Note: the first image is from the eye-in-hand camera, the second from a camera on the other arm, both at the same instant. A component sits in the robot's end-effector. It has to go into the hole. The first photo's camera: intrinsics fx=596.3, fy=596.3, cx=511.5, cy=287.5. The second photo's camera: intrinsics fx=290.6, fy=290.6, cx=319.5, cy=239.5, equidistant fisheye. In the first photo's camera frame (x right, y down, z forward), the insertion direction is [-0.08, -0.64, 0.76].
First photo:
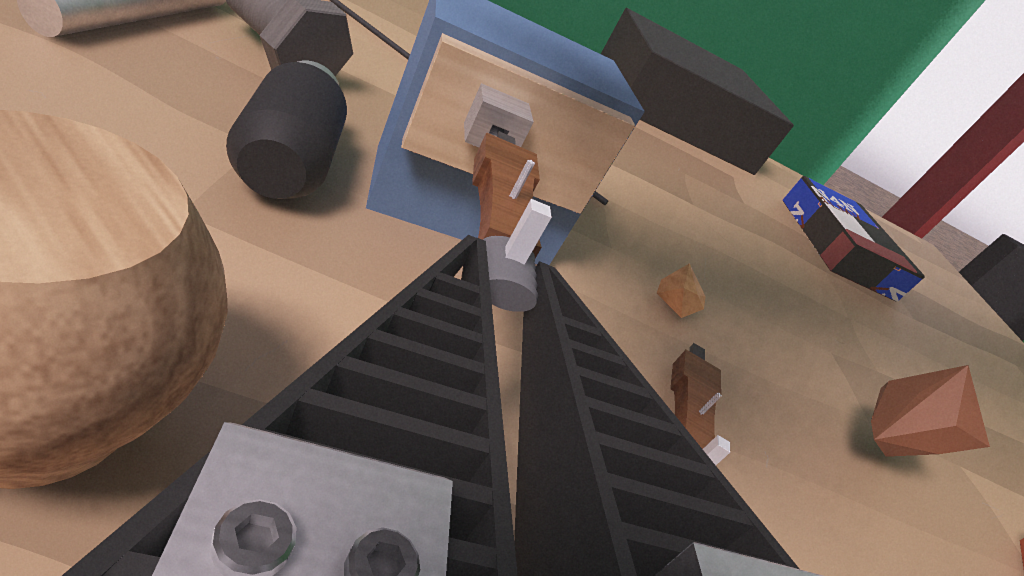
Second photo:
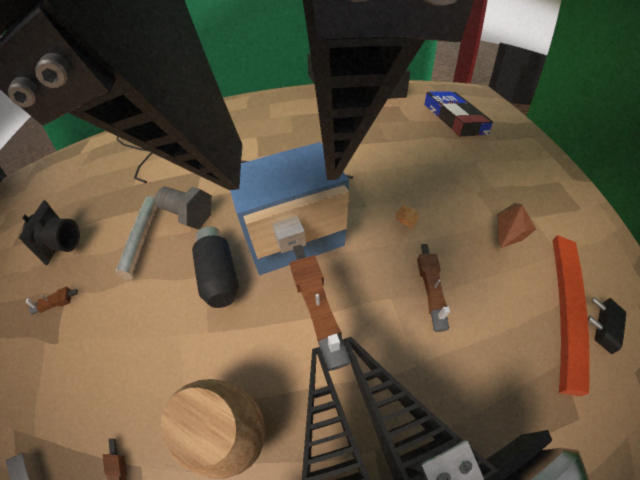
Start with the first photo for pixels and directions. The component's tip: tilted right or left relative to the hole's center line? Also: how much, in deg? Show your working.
Tip at (505, 138)
50 mm back along its center line: (507, 257)
If it were straight, that would be at (526, 270)
The difference has a component of 16.6 px left
At about 5.93 px/mm, that's 16.6 / 5.93 = 2.8 mm
Its tail end leans asin(2.8 / 50) = 3° that way, so its tip points right
Final answer: 3 deg right
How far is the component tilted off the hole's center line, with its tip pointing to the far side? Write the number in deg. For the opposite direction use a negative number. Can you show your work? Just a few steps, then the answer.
Tip at (505, 138)
50 mm back along its center line: (507, 257)
If it were straight, that would be at (526, 270)
The difference has a component of 14.5 px to the near side
At about 4.67 px/mm, that's 14.5 / 4.67 = 3.1 mm
Its tail end leans asin(3.1 / 50) = 4° that way, so its tip points to the far side
Final answer: 4
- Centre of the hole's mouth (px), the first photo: (499, 132)
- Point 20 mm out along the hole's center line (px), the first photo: (505, 173)
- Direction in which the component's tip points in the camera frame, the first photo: [-0.02, -0.60, 0.80]
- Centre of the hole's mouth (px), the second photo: (292, 242)
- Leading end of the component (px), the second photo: (297, 246)
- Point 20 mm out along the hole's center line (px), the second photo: (307, 275)
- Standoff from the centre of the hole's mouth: 3.6 mm
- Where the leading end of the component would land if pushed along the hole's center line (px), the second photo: (294, 241)
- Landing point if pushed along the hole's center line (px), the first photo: (503, 131)
